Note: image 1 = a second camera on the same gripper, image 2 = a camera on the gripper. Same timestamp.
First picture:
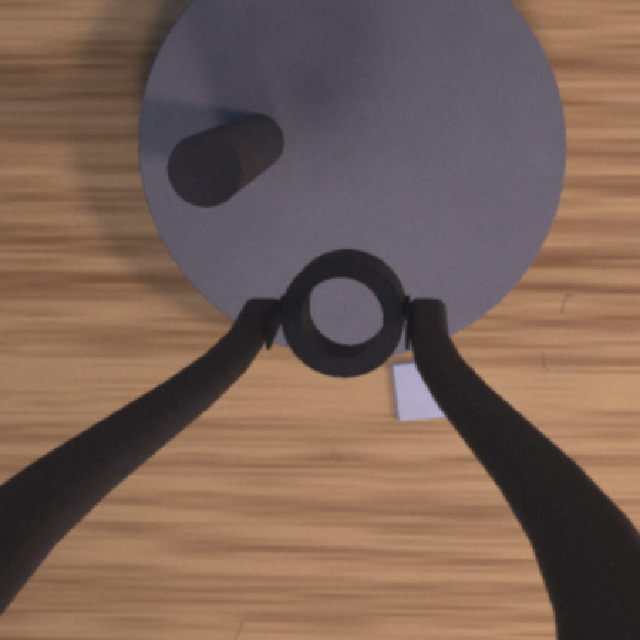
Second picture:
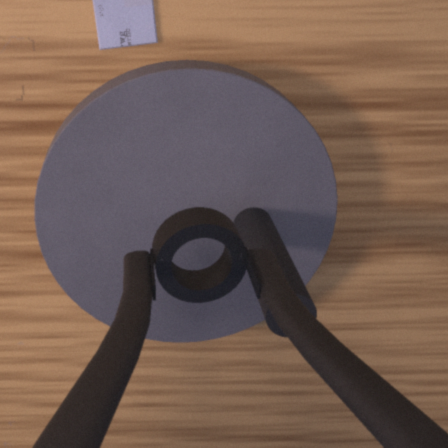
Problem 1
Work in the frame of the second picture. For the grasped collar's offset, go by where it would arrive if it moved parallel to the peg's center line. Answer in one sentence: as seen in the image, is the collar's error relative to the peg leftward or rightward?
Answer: Its error is leftward.
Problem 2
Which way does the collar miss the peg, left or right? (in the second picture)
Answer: left
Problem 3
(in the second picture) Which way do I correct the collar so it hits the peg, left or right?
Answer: right
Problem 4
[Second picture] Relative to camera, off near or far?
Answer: Near
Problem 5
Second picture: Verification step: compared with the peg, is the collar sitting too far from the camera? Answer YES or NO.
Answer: NO
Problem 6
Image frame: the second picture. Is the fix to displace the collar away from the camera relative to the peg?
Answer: Yes
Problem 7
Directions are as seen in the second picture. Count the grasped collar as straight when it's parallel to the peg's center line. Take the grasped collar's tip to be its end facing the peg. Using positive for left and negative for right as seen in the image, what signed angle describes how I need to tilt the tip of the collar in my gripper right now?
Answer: -2°
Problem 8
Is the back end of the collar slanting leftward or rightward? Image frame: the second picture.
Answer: It slants rightward.
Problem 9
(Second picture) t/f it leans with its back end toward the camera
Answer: false
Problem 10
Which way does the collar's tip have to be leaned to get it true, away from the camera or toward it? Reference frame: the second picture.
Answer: Away
